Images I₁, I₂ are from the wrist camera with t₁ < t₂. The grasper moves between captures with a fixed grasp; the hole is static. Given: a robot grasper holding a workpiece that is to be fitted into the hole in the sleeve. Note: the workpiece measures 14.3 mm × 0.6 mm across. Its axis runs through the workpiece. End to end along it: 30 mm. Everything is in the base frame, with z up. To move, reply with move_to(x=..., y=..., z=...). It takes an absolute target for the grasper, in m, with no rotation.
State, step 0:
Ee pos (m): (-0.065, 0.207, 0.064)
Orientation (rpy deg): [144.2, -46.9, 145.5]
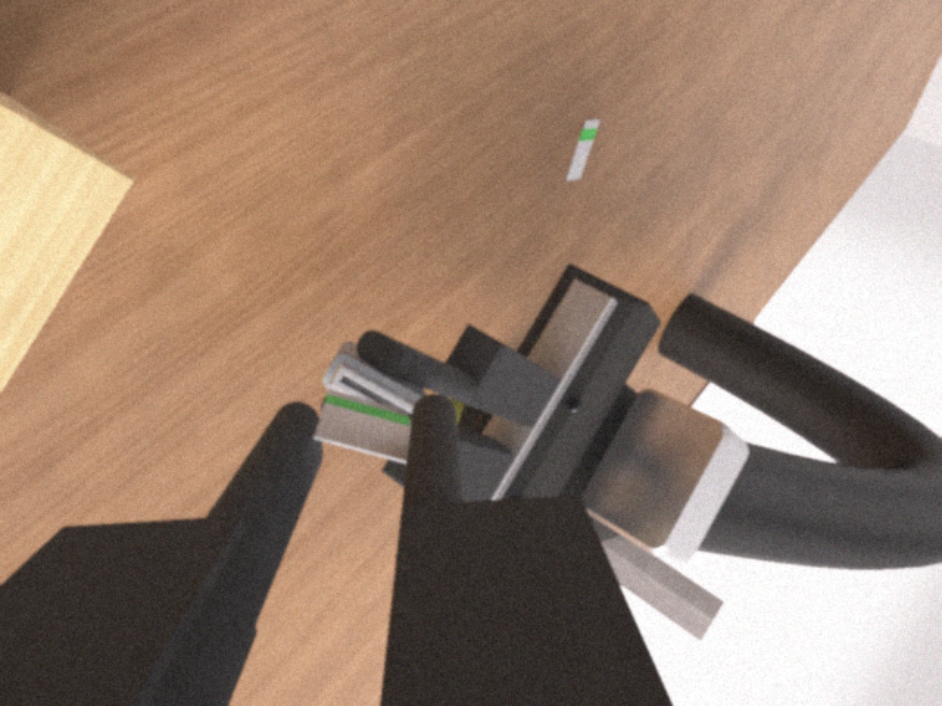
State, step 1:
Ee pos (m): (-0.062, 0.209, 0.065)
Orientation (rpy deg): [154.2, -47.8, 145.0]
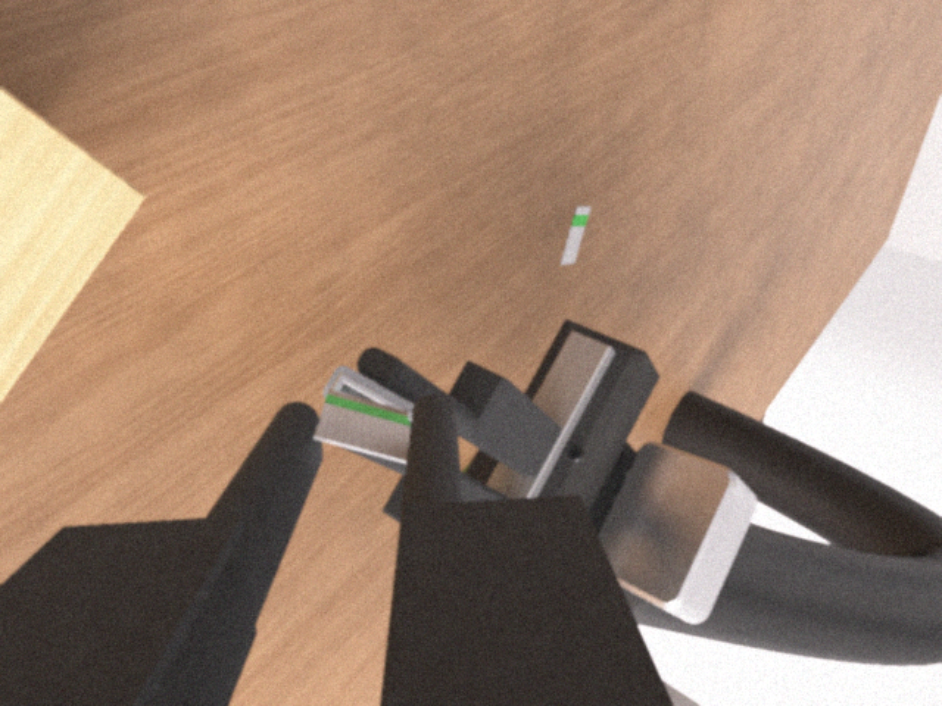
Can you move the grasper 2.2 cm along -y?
move_to(x=-0.062, y=0.187, z=0.065)
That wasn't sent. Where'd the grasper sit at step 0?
(-0.065, 0.207, 0.064)
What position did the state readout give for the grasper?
(-0.062, 0.209, 0.065)
